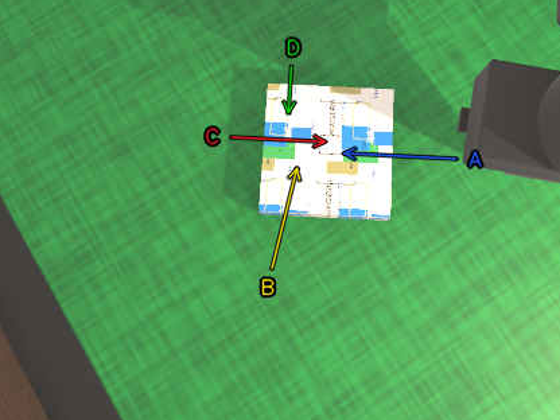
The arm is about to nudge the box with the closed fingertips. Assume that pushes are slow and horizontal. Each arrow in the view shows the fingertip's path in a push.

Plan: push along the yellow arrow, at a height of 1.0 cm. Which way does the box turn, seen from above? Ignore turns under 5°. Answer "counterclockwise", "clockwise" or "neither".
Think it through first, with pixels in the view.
The push goes from (271, 268) to (296, 168).
In the view, it goes mostly up.
The center of mass is at (327, 151).
The push's line passes left of the center of mass.
Pushing up, left of the center of mass, turns it clockwise.
Answer: clockwise
